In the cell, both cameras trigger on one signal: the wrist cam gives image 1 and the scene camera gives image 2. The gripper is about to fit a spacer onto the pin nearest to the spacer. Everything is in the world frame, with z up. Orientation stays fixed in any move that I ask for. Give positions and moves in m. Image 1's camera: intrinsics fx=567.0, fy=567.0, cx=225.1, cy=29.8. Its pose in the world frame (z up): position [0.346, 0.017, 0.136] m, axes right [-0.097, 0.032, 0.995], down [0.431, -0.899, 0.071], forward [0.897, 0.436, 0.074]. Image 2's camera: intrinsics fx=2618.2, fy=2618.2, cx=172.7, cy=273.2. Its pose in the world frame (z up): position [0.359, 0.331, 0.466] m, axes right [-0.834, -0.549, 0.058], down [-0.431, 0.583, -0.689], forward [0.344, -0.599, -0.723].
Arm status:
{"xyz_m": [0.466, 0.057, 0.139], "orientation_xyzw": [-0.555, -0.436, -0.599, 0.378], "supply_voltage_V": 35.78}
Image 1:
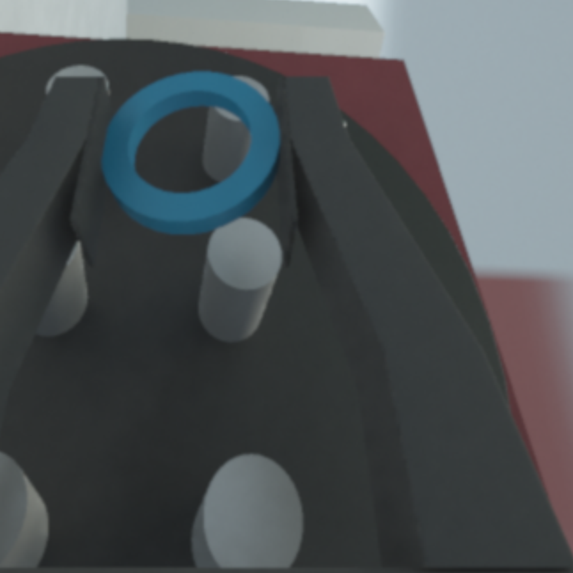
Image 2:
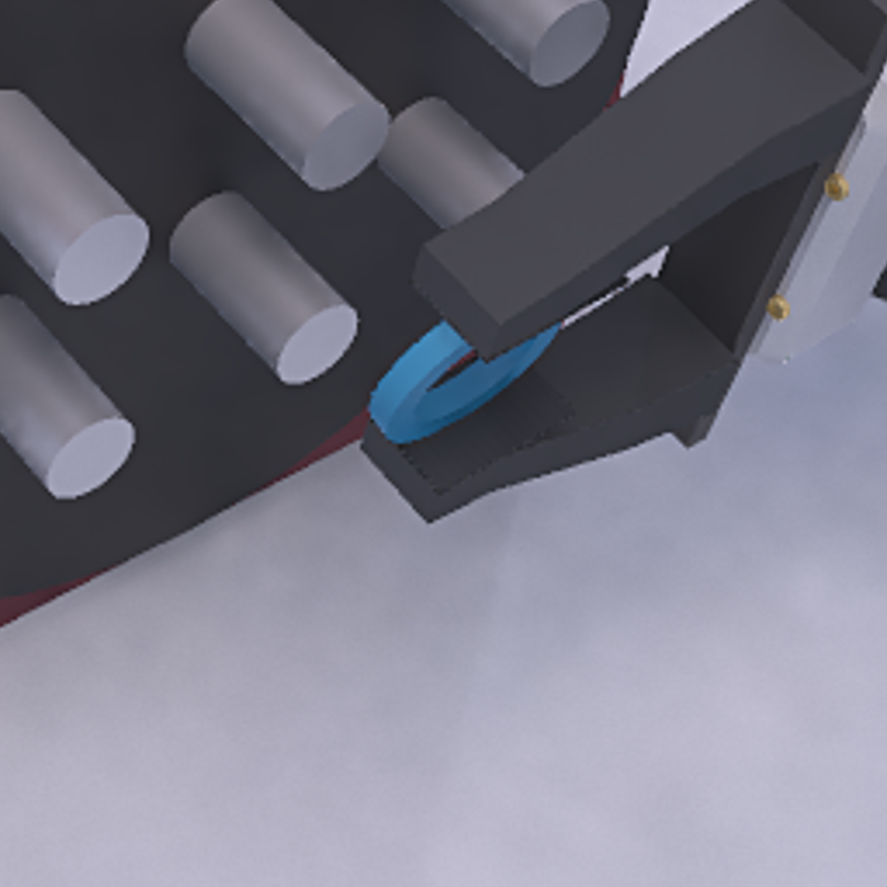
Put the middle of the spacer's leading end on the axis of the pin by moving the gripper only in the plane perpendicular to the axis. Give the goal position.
[0.465, 0.054, 0.155]
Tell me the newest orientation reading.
[-0.555, -0.436, -0.599, 0.378]
